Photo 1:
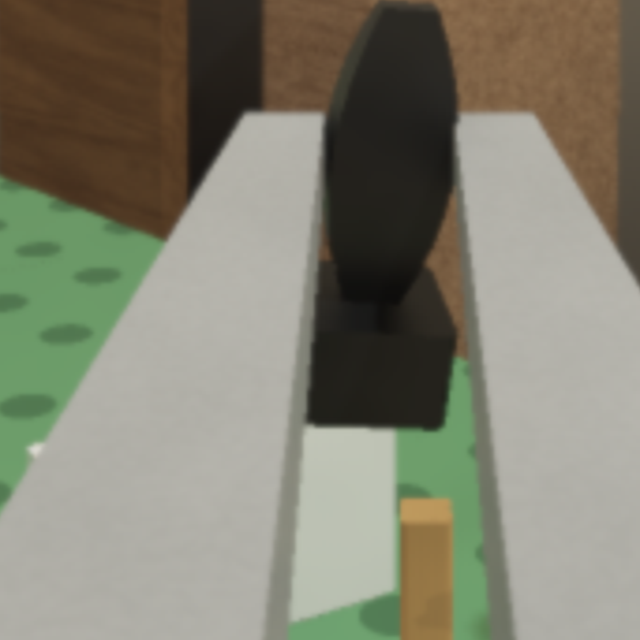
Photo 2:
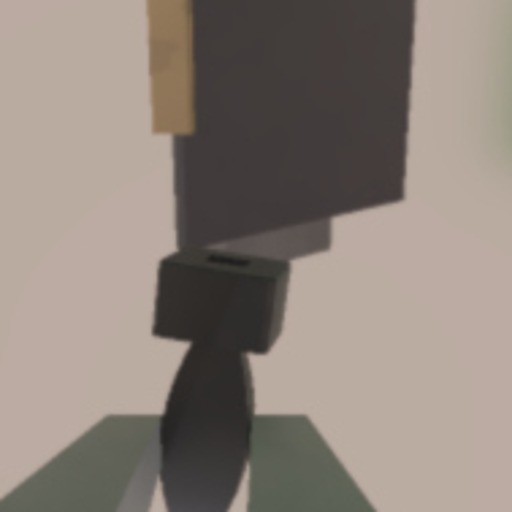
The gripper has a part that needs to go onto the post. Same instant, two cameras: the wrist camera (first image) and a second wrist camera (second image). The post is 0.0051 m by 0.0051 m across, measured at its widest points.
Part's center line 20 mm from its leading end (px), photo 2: (210, 407)

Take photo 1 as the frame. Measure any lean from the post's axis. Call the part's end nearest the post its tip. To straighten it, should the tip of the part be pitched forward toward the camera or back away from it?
The tip should be pitched forward toward the camera.

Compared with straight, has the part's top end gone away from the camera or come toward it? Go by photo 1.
Toward
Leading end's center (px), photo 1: (356, 388)
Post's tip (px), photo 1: (426, 510)
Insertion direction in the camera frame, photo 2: [0.01, -0.91, -0.42]
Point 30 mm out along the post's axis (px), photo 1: (426, 219)
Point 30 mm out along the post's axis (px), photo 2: (182, 353)
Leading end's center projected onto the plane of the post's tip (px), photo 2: (226, 138)

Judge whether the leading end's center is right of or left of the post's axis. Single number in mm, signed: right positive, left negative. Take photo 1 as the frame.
-6.9

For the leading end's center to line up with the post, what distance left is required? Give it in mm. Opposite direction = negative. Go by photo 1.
-6.9

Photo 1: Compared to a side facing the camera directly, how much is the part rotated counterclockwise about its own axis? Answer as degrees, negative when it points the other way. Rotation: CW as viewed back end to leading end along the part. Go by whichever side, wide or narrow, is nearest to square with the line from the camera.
12
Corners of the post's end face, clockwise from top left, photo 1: (400, 498), (450, 498), (452, 522), (401, 522)
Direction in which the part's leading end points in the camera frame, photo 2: [0.14, -0.93, -0.34]

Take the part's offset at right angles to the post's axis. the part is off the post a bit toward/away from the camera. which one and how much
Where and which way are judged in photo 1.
toward, 6.1 mm

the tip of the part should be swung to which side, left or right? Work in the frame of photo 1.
right

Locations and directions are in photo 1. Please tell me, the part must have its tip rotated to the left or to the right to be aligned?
To the right.

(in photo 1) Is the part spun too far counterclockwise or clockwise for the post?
Counterclockwise

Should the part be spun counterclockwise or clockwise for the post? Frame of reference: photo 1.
Clockwise
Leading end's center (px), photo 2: (228, 260)

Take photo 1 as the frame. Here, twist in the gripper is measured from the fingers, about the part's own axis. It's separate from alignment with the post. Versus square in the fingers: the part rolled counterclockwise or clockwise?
Counterclockwise
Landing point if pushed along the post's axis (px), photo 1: (356, 540)
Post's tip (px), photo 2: (173, 131)
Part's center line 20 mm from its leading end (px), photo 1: (383, 194)

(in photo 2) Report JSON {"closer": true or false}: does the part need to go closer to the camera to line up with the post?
{"closer": false}
